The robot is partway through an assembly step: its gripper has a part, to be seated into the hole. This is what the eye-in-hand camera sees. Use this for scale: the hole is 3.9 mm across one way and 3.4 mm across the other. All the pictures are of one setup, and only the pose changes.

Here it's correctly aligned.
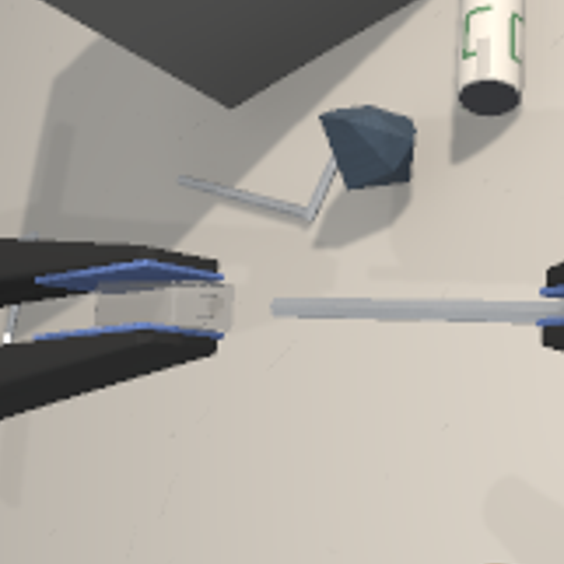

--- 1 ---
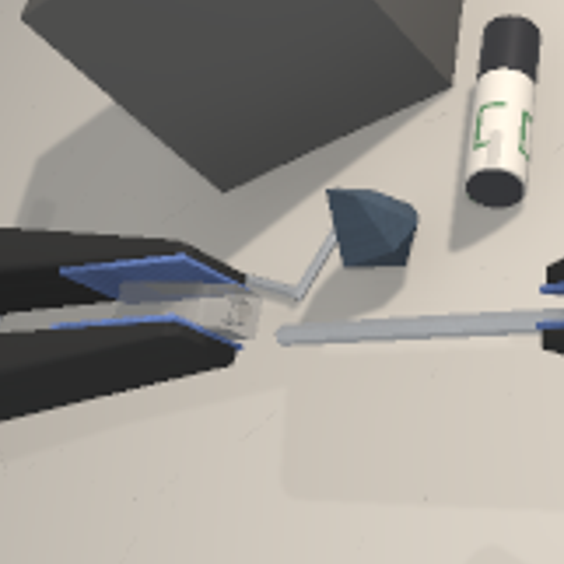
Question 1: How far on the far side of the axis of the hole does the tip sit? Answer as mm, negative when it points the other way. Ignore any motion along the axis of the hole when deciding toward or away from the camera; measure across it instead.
-3
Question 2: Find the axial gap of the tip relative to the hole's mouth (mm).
9 mm

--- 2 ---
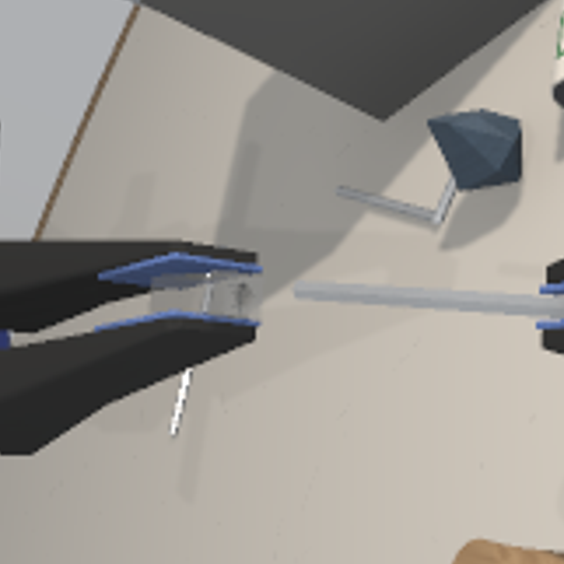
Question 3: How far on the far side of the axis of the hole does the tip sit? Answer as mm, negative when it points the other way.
-3
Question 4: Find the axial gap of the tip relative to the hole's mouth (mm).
19 mm

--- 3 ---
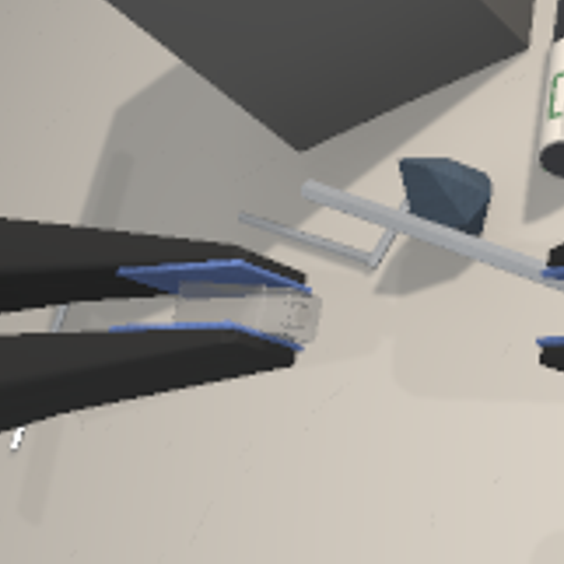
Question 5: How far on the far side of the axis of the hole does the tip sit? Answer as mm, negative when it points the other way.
-3
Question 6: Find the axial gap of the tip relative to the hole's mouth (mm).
2 mm

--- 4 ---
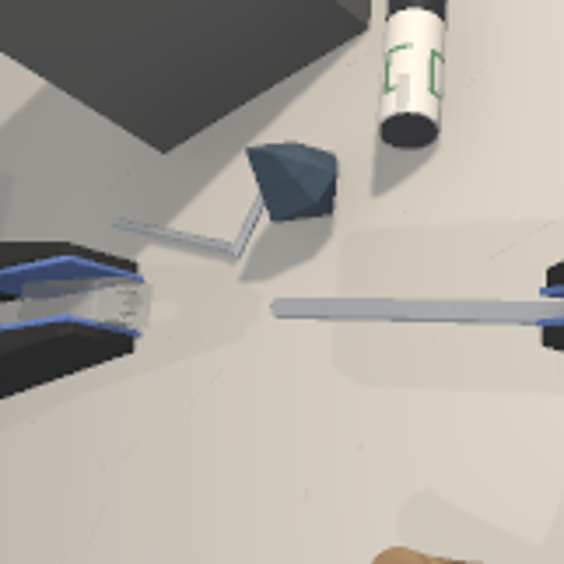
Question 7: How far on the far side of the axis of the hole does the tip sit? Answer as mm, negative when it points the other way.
+1
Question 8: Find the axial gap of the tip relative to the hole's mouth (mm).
27 mm

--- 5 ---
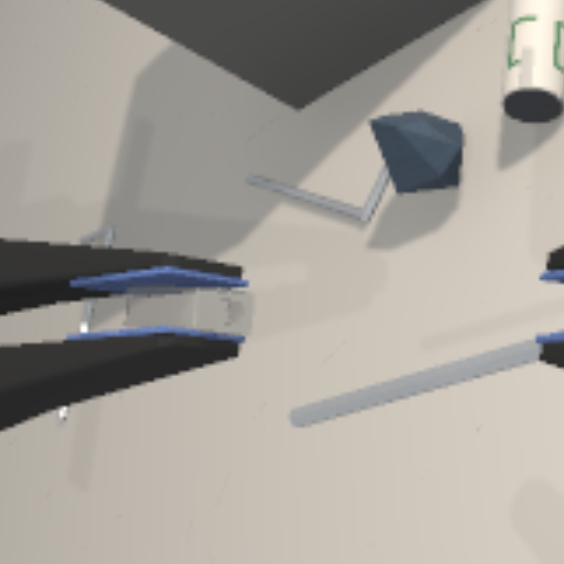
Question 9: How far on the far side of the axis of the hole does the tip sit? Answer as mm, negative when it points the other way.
-3
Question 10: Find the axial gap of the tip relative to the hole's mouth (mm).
18 mm

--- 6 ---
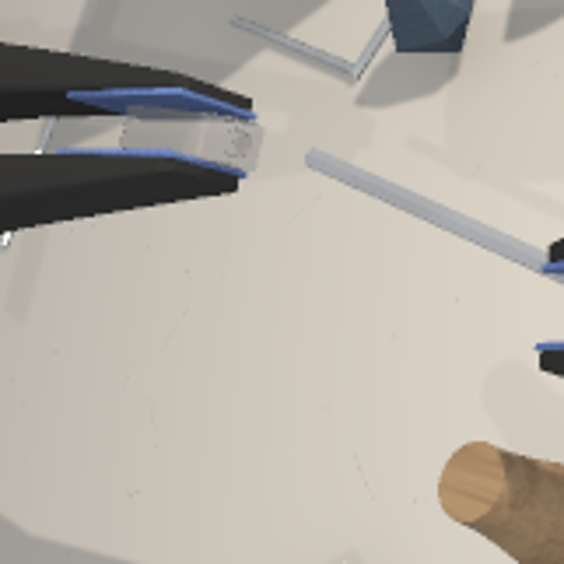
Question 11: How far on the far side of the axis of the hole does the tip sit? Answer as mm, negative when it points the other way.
+3
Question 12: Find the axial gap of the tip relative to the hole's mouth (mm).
11 mm

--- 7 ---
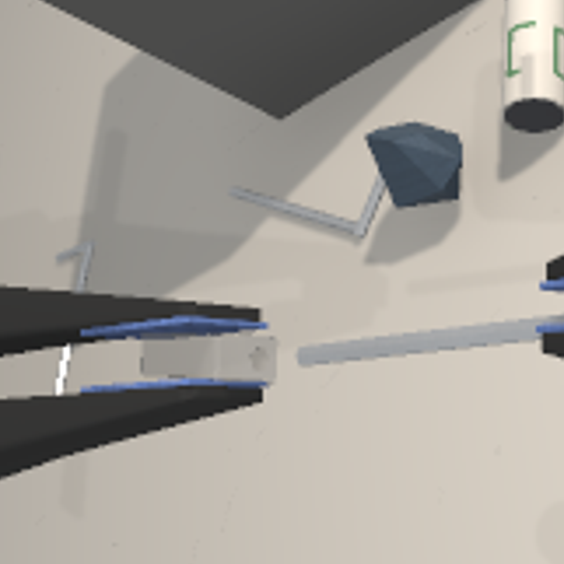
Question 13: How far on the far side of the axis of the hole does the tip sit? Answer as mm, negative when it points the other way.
+1
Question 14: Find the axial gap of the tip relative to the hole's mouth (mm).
7 mm
